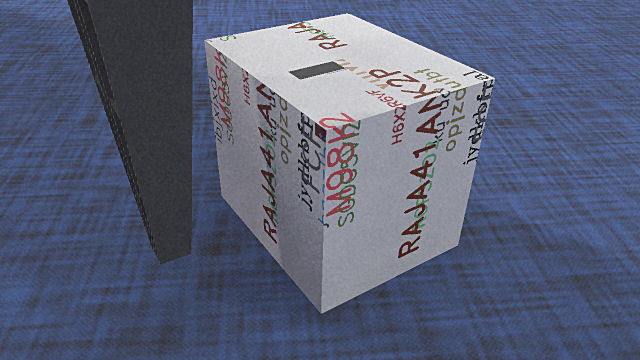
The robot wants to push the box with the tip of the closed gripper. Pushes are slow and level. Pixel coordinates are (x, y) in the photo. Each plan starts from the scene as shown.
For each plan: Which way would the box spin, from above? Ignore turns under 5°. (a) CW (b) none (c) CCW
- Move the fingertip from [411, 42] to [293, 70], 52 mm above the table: c
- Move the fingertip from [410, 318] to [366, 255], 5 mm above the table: b
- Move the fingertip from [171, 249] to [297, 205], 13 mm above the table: b
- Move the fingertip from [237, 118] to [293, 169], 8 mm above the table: b
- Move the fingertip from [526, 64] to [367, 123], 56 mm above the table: a
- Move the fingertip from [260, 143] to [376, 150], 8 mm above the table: a
